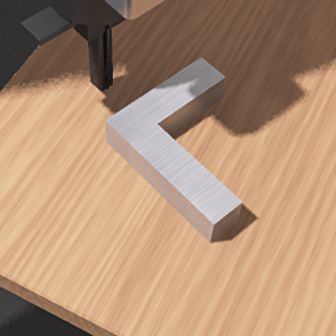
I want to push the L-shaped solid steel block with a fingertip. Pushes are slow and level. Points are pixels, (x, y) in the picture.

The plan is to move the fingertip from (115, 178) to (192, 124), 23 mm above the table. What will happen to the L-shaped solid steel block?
It slides along with almost no turn.
